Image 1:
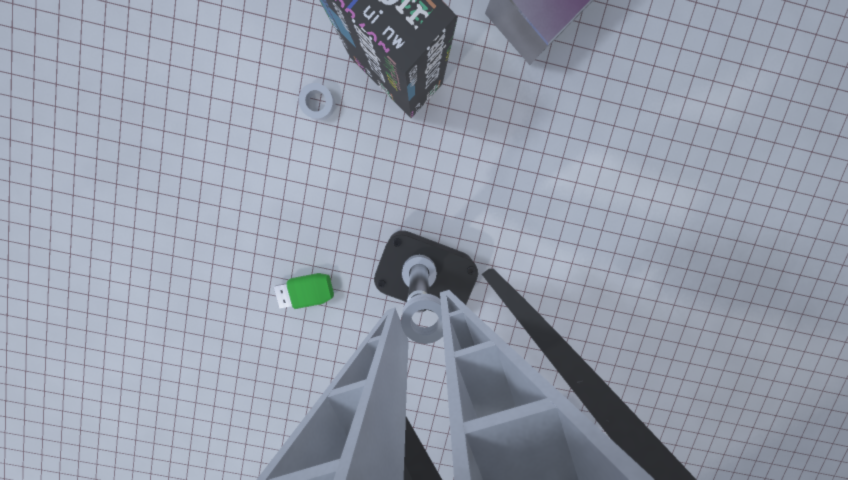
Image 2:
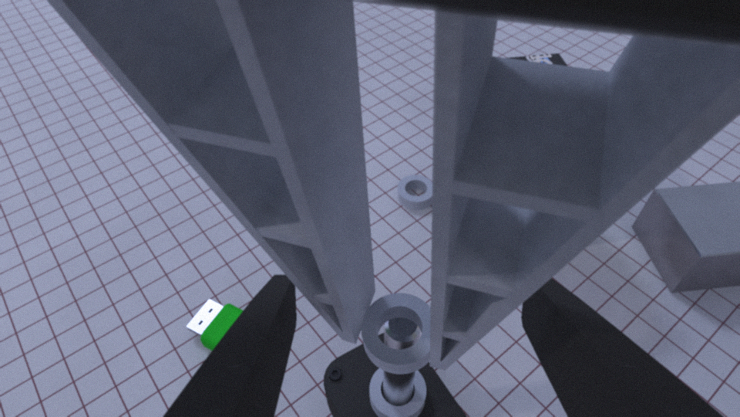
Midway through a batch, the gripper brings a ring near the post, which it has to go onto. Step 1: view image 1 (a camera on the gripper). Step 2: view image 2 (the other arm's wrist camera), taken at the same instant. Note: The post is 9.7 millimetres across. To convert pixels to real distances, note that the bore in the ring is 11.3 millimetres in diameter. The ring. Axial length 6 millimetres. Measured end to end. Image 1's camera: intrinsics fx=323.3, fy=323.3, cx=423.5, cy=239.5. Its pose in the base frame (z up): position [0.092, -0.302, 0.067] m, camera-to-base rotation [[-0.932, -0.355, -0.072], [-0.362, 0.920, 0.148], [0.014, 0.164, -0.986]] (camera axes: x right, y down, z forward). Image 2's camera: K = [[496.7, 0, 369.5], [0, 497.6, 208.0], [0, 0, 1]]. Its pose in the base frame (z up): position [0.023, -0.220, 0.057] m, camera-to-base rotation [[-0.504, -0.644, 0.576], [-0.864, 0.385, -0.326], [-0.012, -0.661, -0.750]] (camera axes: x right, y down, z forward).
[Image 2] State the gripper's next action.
Swing the ring's back end 3 deg right and 3 deg to the far side, pivoting on its leading end. Move the ring 5 mm to the far side. Then slide it straight on.
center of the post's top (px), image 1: (419, 302)
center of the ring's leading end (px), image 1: (425, 314)
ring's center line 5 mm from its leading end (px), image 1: (425, 320)
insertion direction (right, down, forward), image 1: [-0.01, -0.16, 0.99]
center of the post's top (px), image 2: (402, 323)
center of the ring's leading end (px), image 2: (400, 337)
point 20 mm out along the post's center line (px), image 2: (406, 281)
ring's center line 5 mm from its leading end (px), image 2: (399, 329)
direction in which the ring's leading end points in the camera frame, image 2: [0.07, 0.62, 0.78]
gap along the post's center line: 2 mm
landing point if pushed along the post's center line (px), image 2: (399, 341)
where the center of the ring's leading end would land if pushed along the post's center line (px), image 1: (424, 313)
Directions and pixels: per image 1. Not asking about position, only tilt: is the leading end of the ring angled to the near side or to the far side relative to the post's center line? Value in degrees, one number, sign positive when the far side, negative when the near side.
-5
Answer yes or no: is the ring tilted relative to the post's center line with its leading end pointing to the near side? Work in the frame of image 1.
yes
